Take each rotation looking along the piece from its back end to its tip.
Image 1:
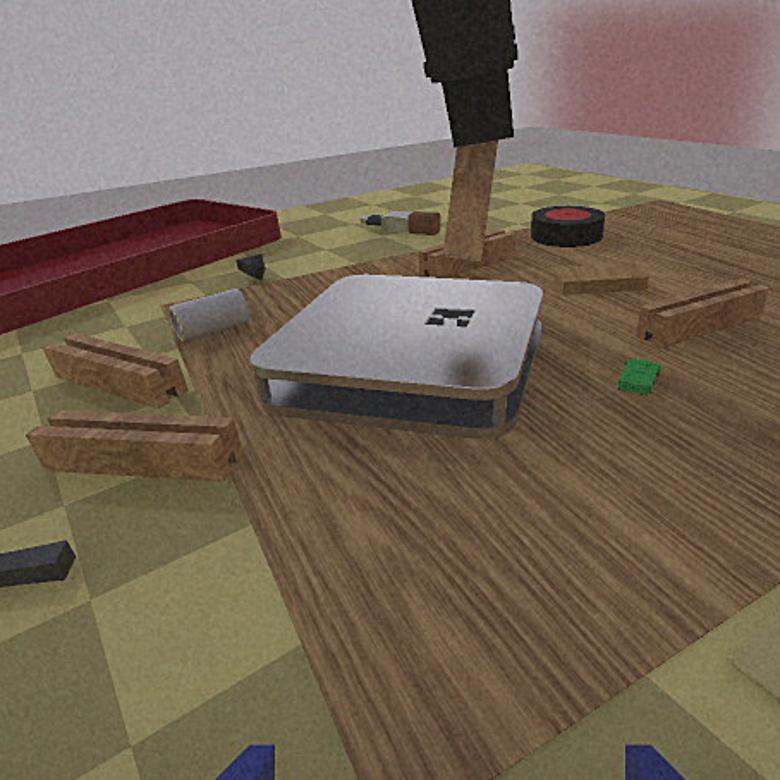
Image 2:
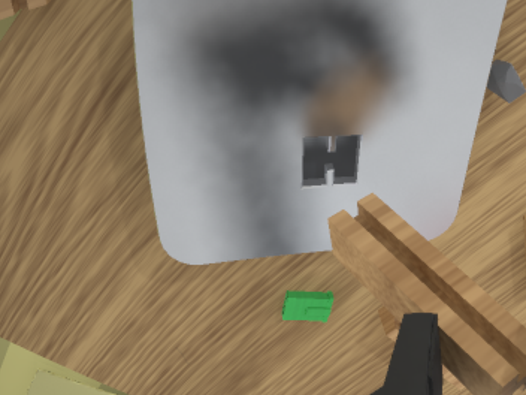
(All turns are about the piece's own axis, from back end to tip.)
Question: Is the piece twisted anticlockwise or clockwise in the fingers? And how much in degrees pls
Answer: clockwise, 9 degrees
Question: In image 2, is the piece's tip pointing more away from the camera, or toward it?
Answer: away
